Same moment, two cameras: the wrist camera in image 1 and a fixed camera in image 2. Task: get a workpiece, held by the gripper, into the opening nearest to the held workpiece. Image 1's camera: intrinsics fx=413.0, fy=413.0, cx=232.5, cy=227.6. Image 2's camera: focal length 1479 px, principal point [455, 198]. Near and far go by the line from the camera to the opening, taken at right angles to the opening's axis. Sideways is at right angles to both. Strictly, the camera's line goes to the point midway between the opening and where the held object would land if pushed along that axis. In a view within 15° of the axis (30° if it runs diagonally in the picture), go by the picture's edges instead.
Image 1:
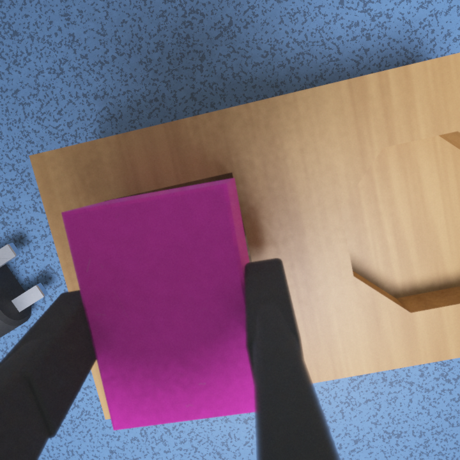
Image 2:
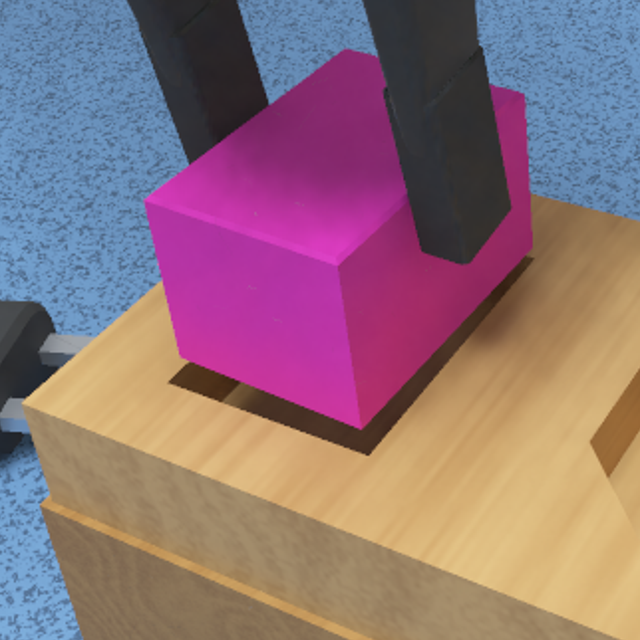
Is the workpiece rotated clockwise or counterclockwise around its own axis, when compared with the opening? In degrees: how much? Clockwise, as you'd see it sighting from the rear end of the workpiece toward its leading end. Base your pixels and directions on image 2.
clockwise, 2°

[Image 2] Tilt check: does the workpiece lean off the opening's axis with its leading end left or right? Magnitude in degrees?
0°
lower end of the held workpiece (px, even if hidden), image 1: [189, 275]
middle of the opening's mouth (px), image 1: [189, 275]
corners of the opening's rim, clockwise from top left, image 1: [104, 201], [232, 172], [270, 347], [149, 369]
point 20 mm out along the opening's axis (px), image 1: [176, 295]
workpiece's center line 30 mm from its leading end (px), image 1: [169, 309]
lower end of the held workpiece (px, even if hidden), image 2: [363, 303]
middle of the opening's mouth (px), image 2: [358, 317]
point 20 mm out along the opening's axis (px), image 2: [345, 225]
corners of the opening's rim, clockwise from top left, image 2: [166, 382], [350, 207], [535, 258], [368, 456]
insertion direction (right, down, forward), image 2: [0.07, 0.82, 0.56]
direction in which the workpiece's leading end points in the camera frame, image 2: [0.07, 0.82, 0.56]
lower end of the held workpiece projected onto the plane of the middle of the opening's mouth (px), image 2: [365, 317]
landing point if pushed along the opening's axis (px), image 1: [191, 272]
